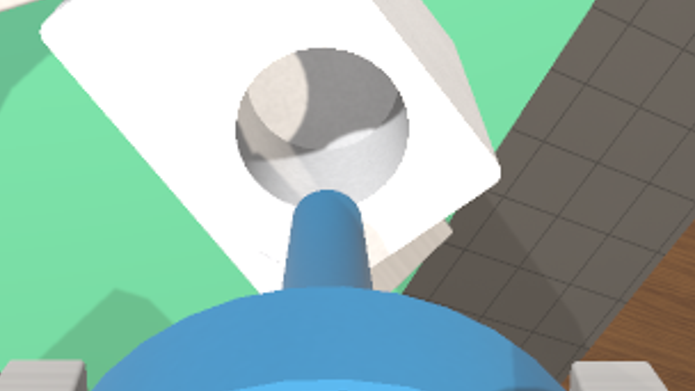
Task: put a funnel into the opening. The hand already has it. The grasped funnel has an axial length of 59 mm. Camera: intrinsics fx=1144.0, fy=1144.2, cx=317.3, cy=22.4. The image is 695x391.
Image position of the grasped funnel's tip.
(327, 222)

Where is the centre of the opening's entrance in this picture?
(322, 130)

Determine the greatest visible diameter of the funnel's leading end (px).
70

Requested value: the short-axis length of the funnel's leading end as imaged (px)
64

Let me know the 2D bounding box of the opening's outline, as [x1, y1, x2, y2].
[235, 47, 409, 210]

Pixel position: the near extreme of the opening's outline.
(322, 47)

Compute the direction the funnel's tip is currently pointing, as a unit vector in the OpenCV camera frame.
[0.01, -0.27, 0.96]

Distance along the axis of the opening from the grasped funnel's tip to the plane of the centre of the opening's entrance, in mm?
7.5 mm

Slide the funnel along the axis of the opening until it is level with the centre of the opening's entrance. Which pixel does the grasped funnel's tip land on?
(327, 193)

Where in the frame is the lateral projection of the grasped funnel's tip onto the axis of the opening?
(321, 156)

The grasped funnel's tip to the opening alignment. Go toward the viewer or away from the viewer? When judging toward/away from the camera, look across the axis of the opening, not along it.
Toward

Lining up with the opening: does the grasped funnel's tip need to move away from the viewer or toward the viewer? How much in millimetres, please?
7.5 mm toward

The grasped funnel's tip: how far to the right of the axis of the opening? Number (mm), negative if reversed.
0.6

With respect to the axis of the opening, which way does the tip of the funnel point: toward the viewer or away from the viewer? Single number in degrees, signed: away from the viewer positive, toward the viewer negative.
0.1

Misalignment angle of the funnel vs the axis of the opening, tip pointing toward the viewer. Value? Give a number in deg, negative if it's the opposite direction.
-0.1
